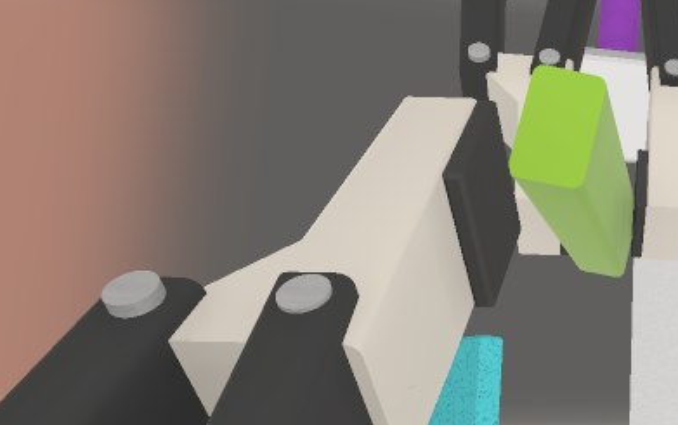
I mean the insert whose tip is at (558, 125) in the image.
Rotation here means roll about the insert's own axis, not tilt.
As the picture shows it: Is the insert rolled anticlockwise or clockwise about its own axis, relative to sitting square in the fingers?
clockwise

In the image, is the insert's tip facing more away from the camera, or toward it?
toward
